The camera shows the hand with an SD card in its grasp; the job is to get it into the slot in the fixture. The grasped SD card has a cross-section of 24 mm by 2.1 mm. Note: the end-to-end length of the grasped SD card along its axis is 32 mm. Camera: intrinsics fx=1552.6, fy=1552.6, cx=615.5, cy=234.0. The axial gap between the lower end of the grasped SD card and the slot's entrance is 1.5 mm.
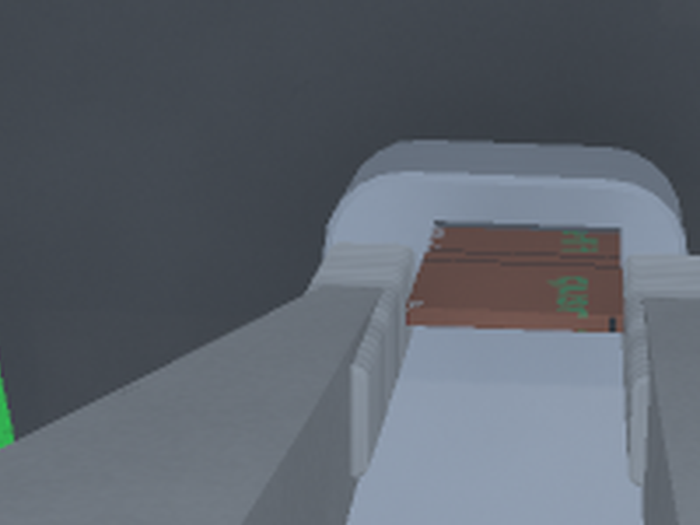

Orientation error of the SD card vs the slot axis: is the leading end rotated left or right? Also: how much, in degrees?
0°
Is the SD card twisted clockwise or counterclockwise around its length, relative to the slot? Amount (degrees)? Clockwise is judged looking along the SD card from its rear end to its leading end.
0°
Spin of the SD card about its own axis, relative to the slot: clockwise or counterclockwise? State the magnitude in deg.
0°
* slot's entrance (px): (527, 234)
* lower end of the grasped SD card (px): (527, 237)
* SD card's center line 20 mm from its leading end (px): (520, 286)
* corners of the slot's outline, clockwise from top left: (433, 220), (622, 227), (621, 247), (432, 240)
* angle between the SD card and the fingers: 0°
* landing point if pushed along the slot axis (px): (527, 234)
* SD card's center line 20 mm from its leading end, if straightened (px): (520, 286)
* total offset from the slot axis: 0.0 mm
